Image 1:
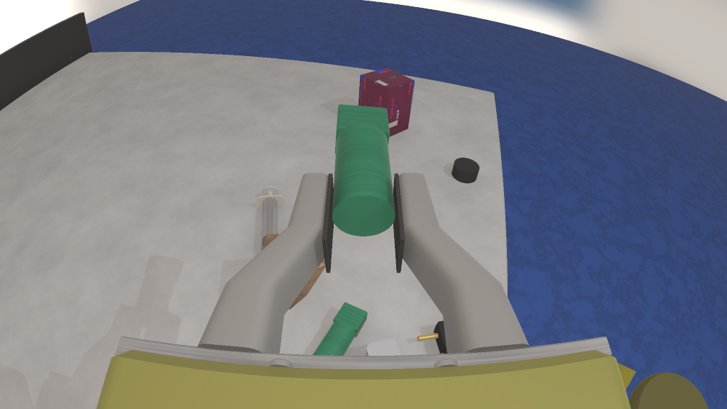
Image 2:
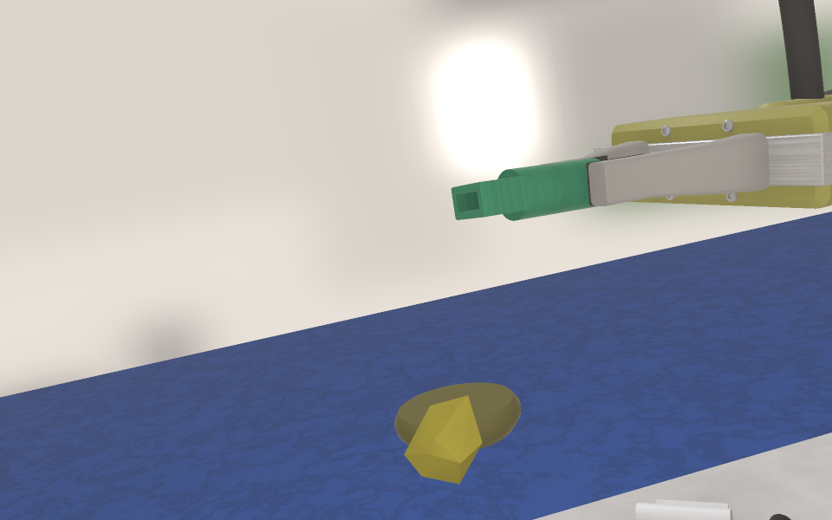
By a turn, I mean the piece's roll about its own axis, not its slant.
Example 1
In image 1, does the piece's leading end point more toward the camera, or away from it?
away
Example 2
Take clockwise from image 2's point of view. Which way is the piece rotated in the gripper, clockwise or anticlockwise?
anticlockwise
